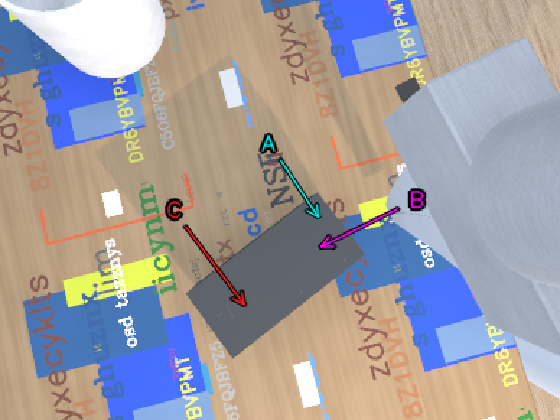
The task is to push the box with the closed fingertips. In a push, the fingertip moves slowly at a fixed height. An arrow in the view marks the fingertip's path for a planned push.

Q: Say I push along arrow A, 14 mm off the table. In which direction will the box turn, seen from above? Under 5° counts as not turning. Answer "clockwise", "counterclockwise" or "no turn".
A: clockwise
